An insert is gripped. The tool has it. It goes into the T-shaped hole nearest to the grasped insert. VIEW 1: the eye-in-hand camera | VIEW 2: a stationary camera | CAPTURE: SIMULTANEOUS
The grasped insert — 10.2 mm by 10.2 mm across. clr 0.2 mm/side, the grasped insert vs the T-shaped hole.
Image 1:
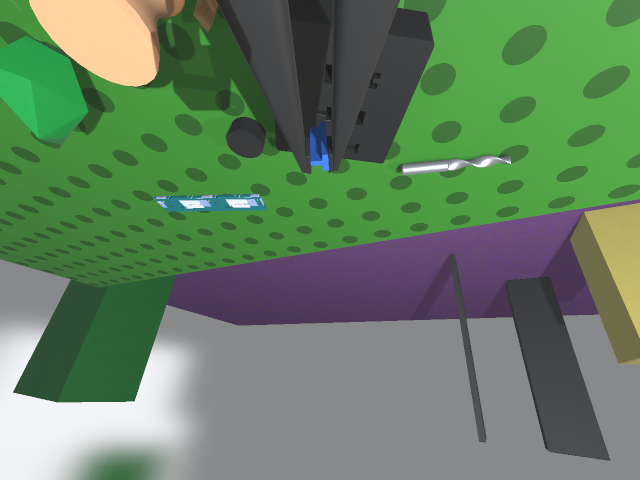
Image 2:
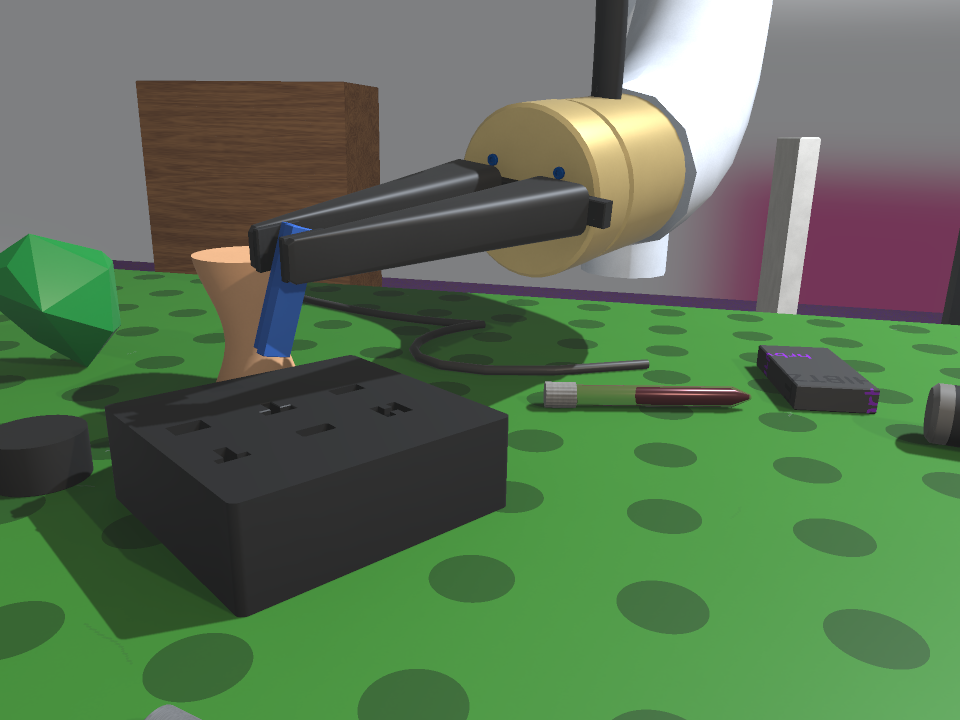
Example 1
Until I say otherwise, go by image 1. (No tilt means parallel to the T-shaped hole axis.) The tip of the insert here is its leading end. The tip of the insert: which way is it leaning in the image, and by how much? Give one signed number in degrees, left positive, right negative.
5°

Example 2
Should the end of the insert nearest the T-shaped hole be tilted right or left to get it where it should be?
right

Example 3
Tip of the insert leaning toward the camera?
No

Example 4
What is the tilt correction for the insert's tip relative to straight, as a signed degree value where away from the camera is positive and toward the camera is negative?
-15°

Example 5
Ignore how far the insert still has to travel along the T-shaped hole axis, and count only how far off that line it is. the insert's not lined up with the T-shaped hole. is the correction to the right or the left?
to the right

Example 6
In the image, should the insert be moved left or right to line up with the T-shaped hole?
Right
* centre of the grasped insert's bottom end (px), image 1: (317, 129)
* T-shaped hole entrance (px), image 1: (324, 113)
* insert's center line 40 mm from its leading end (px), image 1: (319, 162)
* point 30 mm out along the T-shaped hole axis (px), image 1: (321, 144)
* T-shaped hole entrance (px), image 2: (273, 407)
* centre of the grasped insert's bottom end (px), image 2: (266, 352)
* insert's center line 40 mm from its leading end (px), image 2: (295, 228)
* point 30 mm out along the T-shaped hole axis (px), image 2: (267, 314)
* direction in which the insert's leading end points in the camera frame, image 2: [-0.26, 0.95, 0.16]
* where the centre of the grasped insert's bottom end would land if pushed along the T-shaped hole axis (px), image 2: (270, 403)
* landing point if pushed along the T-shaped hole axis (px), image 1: (319, 111)

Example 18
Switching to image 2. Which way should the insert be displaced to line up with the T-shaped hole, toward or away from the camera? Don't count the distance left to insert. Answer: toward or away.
toward
